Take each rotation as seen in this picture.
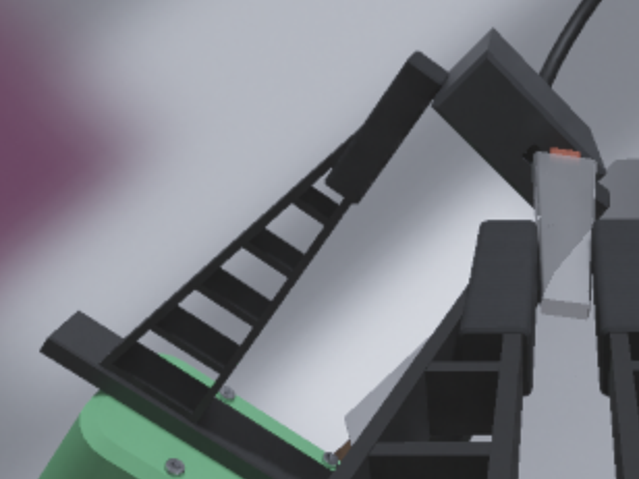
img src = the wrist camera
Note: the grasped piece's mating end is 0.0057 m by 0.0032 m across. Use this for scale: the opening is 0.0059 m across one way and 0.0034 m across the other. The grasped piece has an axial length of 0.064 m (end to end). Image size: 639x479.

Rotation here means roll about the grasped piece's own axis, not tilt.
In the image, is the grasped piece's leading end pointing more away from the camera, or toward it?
Away
